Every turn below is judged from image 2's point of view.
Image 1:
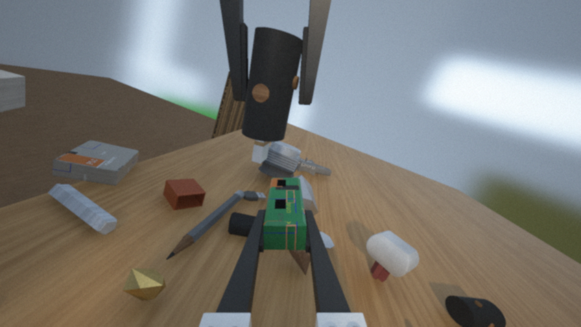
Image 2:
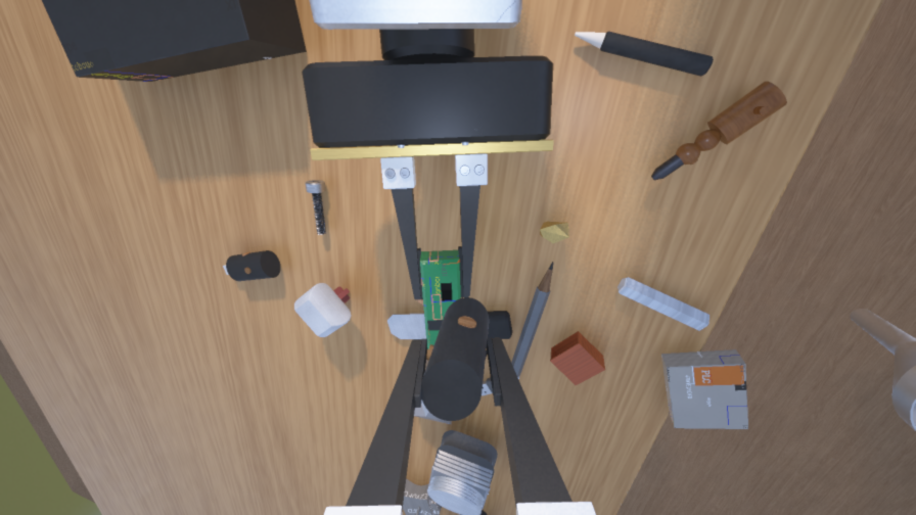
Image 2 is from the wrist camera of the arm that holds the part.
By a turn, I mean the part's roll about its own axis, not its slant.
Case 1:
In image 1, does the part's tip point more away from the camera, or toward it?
Away

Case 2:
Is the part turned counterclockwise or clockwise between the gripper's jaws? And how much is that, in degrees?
13 degrees clockwise
